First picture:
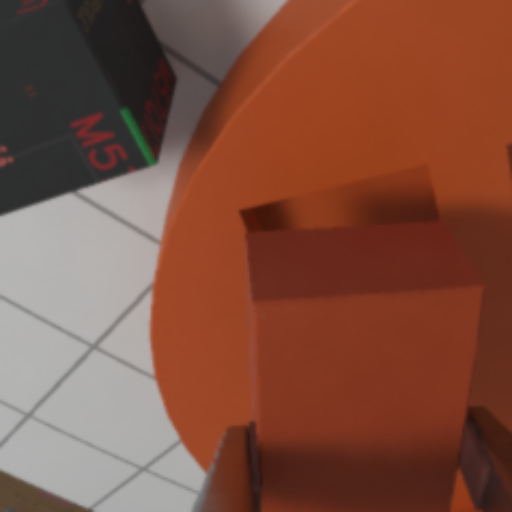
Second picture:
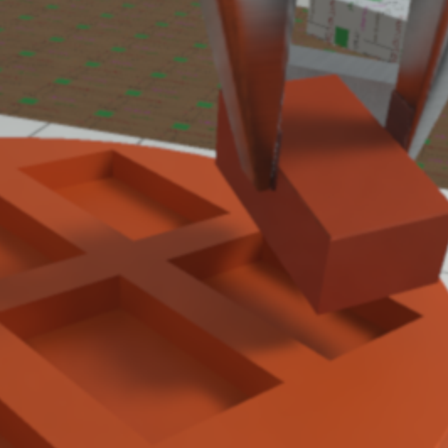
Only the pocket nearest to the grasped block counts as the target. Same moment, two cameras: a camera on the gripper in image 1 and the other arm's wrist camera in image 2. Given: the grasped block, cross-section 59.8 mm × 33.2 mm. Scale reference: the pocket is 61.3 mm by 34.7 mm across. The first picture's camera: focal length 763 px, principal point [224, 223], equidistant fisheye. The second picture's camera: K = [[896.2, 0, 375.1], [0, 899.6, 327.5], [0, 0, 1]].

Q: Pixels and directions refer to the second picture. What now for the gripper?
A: Swing the grasped block's tail end 2° to the left and 14° further from the camera, pivoting on its leading end. Turn it 16° anticlockwise, as seen from its tail end. Move the grasped block 5.9 mm to the left and 3.0 mm nearer to the camera. Then push it straight in.
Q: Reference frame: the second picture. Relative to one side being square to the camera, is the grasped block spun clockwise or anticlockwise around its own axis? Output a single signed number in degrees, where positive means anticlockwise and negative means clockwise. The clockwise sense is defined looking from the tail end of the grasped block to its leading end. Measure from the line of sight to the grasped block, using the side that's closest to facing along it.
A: 33
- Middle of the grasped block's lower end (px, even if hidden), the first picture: [341, 374]
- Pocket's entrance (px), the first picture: [369, 307]
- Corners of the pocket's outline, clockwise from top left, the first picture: [238, 210], [428, 163], [471, 382], [323, 412]
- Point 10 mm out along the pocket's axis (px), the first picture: [373, 344]
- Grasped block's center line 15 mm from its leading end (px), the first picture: [354, 426]
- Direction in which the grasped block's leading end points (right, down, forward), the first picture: [-0.02, -0.42, 0.91]
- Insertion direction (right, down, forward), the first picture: [0.06, -0.62, 0.78]
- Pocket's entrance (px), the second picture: [292, 287]
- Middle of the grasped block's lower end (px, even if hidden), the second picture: [321, 222]
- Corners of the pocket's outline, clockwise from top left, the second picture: [165, 260], [263, 229], [424, 316], [330, 361]
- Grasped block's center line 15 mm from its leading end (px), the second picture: [329, 174]
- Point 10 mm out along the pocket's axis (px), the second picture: [295, 253]
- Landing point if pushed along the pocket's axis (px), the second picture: [315, 284]
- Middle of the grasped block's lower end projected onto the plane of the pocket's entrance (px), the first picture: [337, 306]
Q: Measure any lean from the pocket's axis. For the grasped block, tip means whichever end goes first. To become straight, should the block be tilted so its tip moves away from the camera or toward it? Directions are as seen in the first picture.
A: It should be tilted so its tip moves toward the camera.
